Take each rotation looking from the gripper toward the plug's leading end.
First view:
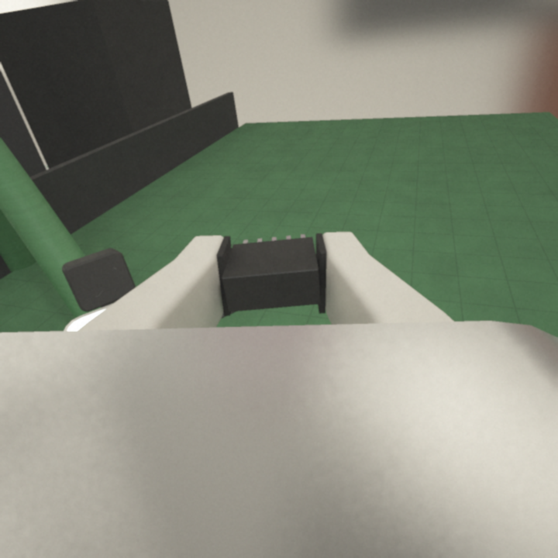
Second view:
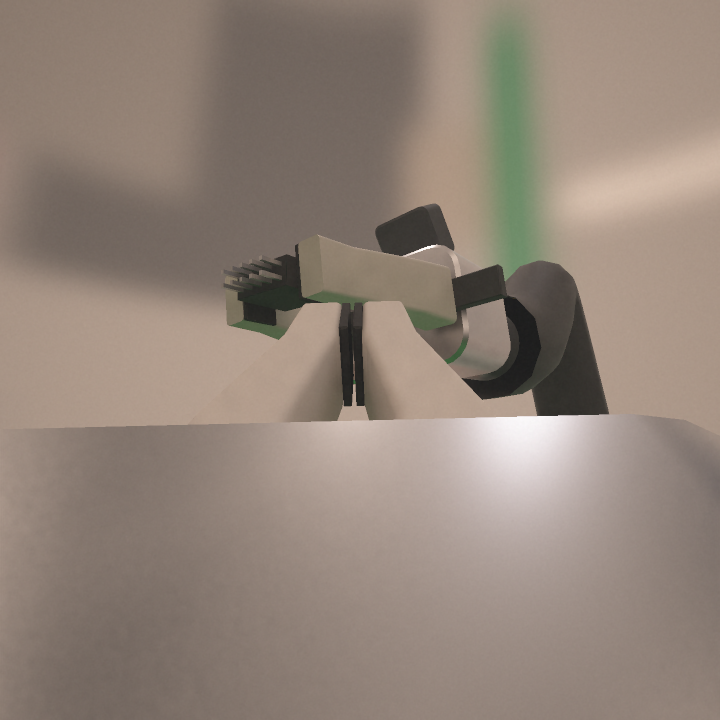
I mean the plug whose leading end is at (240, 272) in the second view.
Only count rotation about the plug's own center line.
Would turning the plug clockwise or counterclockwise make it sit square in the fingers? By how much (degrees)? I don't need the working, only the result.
4.1° clockwise
